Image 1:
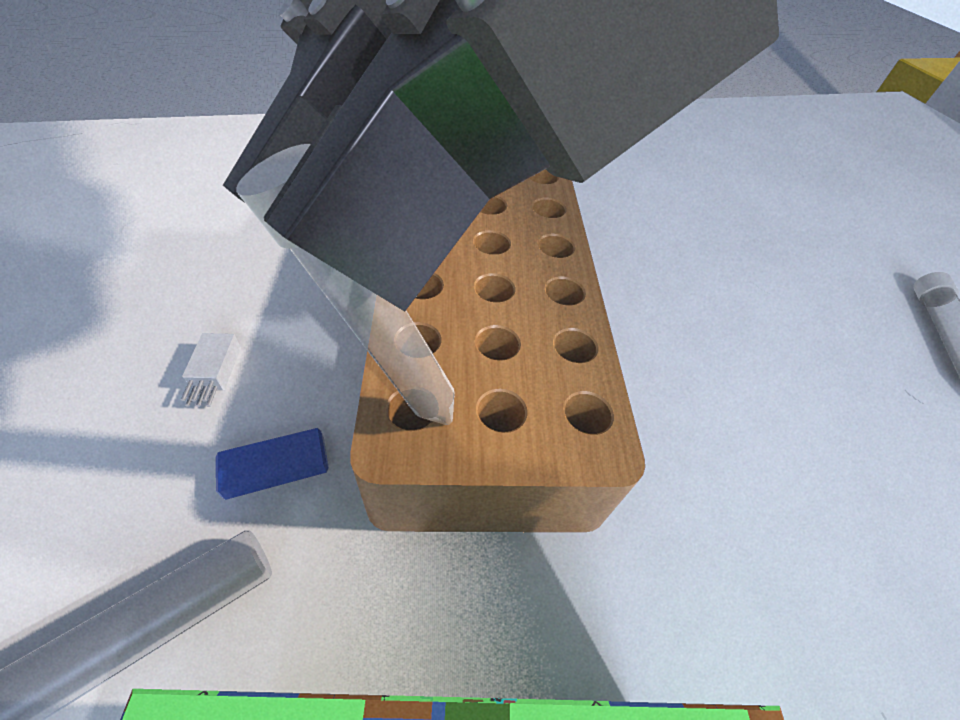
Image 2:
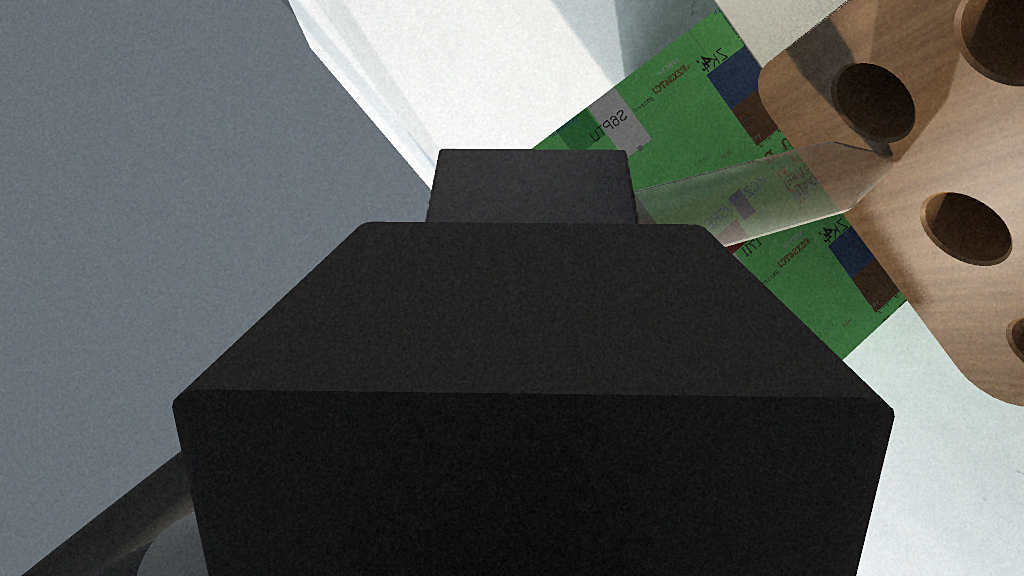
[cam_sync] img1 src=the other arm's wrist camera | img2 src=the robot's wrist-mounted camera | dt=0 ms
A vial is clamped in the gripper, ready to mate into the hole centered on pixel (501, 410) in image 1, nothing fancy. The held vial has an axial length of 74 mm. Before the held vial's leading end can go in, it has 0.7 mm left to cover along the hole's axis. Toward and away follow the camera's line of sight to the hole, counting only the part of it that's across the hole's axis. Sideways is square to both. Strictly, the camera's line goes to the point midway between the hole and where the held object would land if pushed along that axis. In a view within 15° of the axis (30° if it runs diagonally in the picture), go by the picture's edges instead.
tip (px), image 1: [447, 420]
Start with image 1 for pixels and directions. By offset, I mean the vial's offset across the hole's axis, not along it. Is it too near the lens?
Yes
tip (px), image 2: [886, 162]
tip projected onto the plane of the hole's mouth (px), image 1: [447, 421]
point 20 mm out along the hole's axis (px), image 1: [511, 367]
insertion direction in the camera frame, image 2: [0.77, -0.61, 0.18]
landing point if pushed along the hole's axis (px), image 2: [889, 160]
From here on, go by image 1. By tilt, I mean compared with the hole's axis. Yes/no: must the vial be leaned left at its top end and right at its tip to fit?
no
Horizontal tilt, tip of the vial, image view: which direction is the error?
Right
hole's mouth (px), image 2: [963, 229]
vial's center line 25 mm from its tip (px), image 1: [409, 363]
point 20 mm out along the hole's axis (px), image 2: [878, 308]
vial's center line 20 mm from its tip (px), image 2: [782, 191]
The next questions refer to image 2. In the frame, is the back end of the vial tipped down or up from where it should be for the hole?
up
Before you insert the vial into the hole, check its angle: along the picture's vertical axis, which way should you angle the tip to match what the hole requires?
Up
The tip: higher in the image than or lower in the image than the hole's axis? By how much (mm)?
higher, 15.5 mm
